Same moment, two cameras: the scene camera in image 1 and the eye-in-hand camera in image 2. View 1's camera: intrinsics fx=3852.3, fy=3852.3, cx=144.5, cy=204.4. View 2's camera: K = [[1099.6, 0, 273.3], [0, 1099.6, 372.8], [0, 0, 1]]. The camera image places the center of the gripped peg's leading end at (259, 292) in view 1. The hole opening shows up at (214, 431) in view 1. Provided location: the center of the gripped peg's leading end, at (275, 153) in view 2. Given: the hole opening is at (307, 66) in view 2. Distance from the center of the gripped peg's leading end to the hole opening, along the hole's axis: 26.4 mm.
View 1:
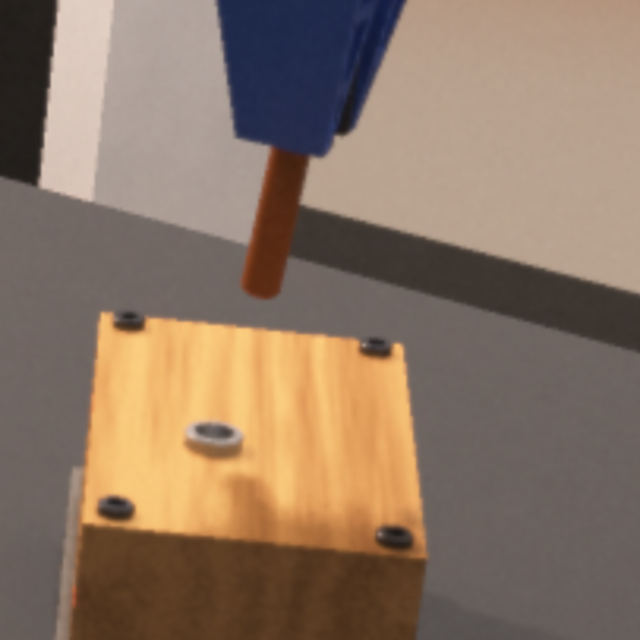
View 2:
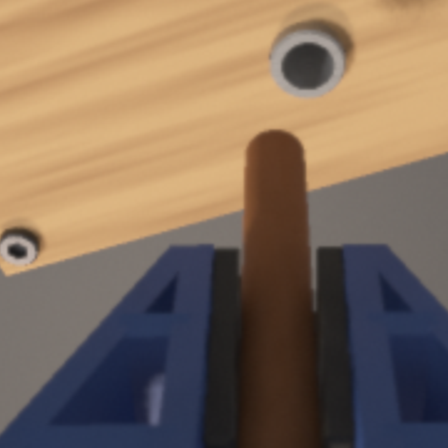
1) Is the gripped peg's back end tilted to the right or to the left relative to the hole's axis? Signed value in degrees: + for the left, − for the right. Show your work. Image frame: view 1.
Tip at (259, 292)
20 mm back along its center line: (282, 190)
If it were straight, that would be at (272, 187)
The difference has a component of 10.0 px to the right
At about 5.65 px/mm, that's 10.0 / 5.65 = 1.8 mm
Its back end leans asin(1.8 / 20) = 5° that way, so its tip points to the left
Answer: -5
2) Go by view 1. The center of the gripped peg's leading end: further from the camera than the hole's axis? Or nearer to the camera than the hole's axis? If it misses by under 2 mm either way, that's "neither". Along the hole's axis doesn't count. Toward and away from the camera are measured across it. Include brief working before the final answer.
View 1: tip at (259, 292), hole at (214, 431)
View 2: tip at (275, 153), hole at (307, 66)
Let g be the gap along the axis, d the offset away from view 1's camera, and s the offset to the right in view 1
s ≈ 4.9 mm
In view 1 it looks 25.7 mm out along the axis: 0.92 g + 0.38 d = 25.7
In view 2 it looks -4.4 mm across the axis (right is positive): -0.97 d - 0.22 s = -4.4
Solving: g = 26.5 mm, d = 3.4 mm
Answer: Further
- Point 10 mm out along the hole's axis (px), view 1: (220, 380)
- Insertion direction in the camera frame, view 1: [-0.11, 0.94, 0.33]
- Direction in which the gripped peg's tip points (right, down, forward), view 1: [-0.19, 0.91, 0.36]
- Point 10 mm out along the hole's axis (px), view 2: (309, 106)
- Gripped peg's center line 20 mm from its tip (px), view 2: (276, 247)
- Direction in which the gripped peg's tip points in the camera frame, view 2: [-0.01, -0.65, 0.76]
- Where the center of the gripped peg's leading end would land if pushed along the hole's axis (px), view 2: (274, 42)
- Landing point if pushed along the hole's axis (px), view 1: (242, 427)
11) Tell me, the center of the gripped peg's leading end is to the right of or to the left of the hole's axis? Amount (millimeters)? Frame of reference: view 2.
4.5 mm left
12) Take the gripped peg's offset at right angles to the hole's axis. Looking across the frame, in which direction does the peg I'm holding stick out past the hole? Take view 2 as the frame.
To the left.
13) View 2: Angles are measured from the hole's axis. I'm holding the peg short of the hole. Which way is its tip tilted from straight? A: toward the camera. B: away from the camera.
B
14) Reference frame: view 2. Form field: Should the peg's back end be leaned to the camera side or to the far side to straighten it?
The back end should be leaned 5° to the far side.
